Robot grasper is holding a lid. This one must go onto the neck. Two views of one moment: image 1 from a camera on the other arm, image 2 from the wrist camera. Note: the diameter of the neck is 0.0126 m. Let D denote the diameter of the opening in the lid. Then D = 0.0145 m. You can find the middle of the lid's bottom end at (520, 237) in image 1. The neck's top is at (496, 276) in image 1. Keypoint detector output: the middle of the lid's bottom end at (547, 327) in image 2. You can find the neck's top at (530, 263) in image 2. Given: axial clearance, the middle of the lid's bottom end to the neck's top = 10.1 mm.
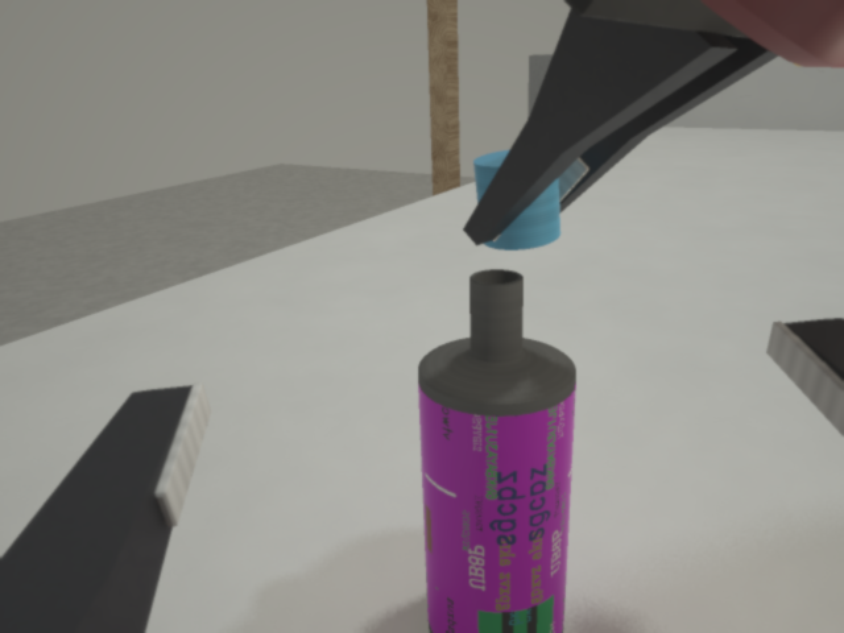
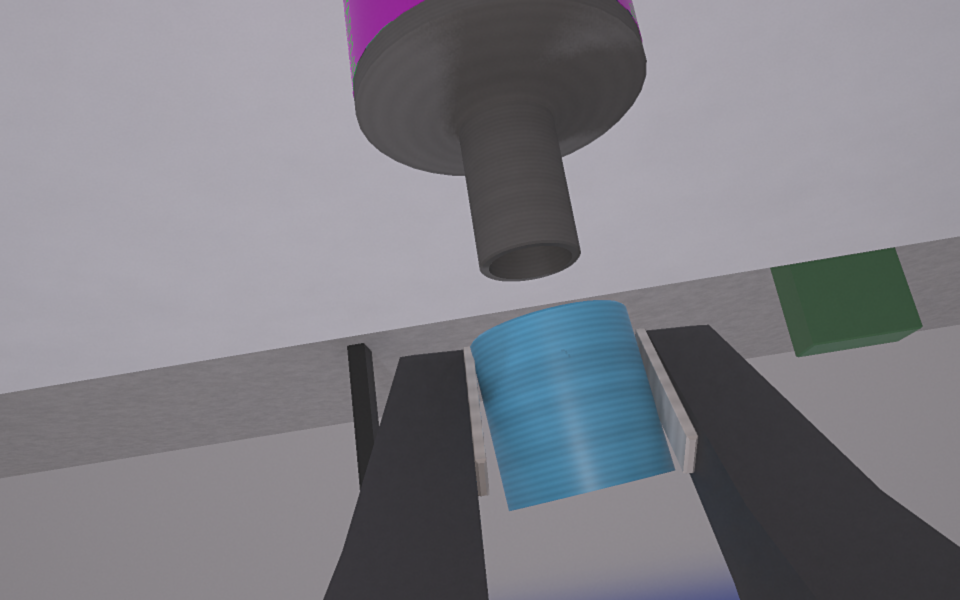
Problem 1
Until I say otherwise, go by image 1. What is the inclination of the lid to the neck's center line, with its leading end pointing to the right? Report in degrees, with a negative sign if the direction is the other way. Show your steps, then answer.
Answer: Leading end at (520, 237)
10 mm back along its center line: (517, 193)
If it were straight, that would be at (521, 193)
The difference has a component of 3.9 px to the left
At about 4.64 px/mm, that's 3.9 / 4.64 = 0.8 mm
Its tail end leans asin(0.8 / 10) = 5° that way, so its leading end points to the right
So: 5
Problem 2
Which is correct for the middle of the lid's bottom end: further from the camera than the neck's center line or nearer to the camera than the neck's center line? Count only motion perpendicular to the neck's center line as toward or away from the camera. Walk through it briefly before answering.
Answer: Image 1: leading end at (520, 237), neck at (496, 276)
Image 2: leading end at (547, 327), neck at (530, 263)
Let g be the gap along the axis, d the offset away from image 1's camera, and s the offset to the right in image 1
s ≈ 5.4 mm
In image 1 it looks 8.7 mm out along the axis: 0.95 g + 0.31 d - 0.01 s = 8.7
In image 2 it looks 0.6 mm across the axis (right is positive): -0.92 d - 0.4 s = 0.6
Solving: g = 10.2 mm, d = -3.0 mm
So: Nearer
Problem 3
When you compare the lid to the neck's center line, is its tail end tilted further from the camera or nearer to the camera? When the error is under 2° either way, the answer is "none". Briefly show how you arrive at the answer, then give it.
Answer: Leading end at (520, 237)
10 mm back along its center line: (517, 193)
If it were straight, that would be at (521, 193)
The difference has a component of 0.5 px nearer to the camera
At about 0.89 px/mm, that's 0.5 / 0.89 = 0.6 mm
Its tail end leans asin(0.6 / 10) = 3° that way, so its leading end points further from the camera
So: Nearer
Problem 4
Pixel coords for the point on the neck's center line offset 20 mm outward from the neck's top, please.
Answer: (496, 191)
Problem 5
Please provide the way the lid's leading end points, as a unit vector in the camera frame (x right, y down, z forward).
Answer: [0.13, 0.91, 0.40]
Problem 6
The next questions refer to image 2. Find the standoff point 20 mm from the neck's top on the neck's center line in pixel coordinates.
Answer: (559, 424)
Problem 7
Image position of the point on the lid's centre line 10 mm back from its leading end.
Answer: (571, 415)
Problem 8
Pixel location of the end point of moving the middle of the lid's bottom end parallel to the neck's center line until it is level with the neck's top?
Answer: (532, 243)
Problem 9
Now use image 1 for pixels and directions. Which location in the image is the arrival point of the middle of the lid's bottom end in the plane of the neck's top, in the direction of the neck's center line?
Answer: (519, 280)
